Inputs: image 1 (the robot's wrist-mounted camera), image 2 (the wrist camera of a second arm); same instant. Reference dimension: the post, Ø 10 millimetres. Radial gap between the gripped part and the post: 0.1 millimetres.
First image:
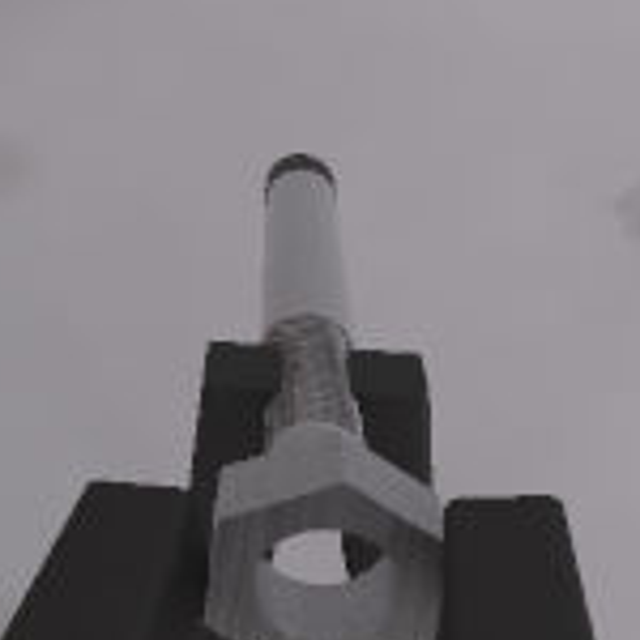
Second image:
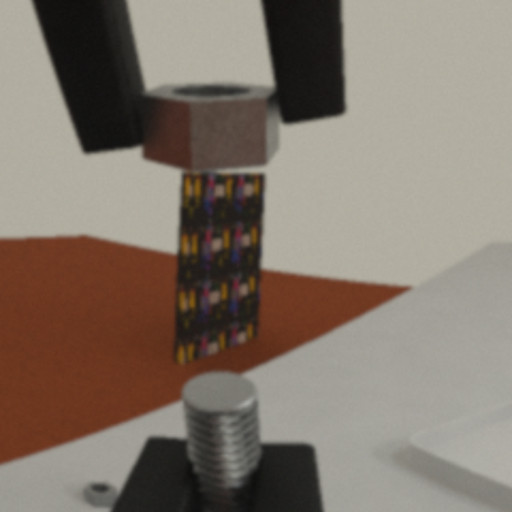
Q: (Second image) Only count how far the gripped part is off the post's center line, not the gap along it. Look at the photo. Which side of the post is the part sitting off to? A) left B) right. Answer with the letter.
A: B
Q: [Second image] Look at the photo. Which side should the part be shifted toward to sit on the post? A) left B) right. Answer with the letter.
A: A
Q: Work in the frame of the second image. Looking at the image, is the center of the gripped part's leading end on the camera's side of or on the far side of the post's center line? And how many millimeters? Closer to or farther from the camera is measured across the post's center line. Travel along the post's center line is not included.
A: far side, 9.6 mm
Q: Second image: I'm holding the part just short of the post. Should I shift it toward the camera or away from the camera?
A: I should shift it toward the camera.
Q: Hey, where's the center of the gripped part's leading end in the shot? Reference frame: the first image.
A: [321, 531]
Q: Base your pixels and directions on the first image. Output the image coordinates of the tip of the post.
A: [316, 465]
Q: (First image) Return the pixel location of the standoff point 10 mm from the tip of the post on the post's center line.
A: [320, 514]
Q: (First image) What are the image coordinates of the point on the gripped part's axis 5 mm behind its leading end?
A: [324, 564]
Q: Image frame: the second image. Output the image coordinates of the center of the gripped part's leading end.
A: [212, 155]
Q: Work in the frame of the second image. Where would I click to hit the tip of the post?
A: [219, 389]
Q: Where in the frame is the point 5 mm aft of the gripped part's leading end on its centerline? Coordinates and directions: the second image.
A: [211, 117]
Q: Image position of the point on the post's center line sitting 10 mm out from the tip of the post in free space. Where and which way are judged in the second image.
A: [214, 324]
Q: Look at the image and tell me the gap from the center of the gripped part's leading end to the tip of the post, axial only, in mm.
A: 29.5 mm
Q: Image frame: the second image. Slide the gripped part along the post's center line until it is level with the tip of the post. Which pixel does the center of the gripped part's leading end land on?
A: [222, 353]
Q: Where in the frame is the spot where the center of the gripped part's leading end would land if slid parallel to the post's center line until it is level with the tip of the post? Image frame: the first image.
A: [311, 380]
